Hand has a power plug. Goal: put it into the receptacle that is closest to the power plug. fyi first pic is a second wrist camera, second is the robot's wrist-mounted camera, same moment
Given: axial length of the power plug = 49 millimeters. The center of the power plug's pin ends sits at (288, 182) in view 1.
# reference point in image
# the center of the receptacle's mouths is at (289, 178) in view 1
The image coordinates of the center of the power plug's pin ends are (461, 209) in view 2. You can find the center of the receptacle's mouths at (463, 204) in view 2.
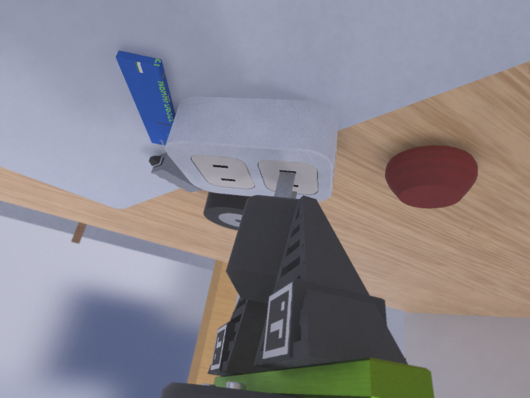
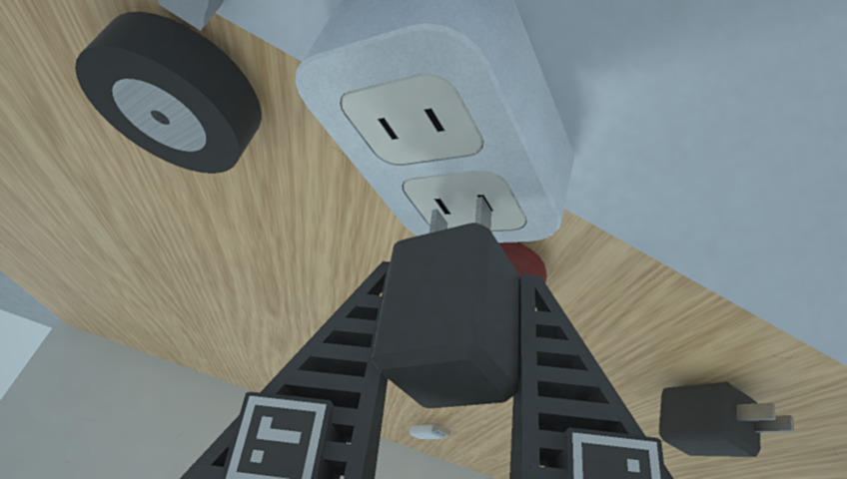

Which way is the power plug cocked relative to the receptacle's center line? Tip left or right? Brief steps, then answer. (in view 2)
Tip at (461, 209)
30 mm back along its center line: (452, 308)
If it were straight, that would be at (428, 311)
The difference has a component of 21.6 px right
At about 4.36 px/mm, that's 21.6 / 4.36 = 5.0 mm
Its tail end leans asin(5.0 / 30) = 10° that way, so its tip points left
So: left
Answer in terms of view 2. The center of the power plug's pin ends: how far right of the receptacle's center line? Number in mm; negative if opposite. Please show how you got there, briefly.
Tip at (461, 209), receptacle at (463, 204)
Gap along the axis ≈ 1.6 mm
Pushed straight in, it lands at (463, 205)
Its miss has a component of 0.1 px right
Scale that way ≈ 3.81 px/mm
Offset = 0.1 / 3.81 = 0.0 mm
So: 0.0
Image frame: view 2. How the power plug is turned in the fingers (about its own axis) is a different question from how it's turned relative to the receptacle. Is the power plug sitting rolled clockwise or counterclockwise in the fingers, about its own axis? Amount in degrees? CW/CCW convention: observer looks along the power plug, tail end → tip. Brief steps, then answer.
Across its tip, its midline runs from (437, 216) to (487, 203)
Square in the fingers, that would run from (434, 207) to (489, 212)
So it's rolled about 28° counterclockwise
So: counterclockwise, 28 degrees
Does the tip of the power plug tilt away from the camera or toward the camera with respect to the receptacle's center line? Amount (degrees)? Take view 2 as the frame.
away, 8 degrees
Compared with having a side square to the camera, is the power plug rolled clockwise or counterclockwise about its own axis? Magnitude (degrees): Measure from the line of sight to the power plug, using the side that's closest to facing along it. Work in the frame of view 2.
counterclockwise, 28 degrees
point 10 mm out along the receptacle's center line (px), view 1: (285, 200)
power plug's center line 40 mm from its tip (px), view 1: (269, 270)
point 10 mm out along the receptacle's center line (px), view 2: (453, 235)
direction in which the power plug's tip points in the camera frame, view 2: [0.12, -0.78, 0.61]
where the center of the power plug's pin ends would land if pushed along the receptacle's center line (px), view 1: (289, 179)
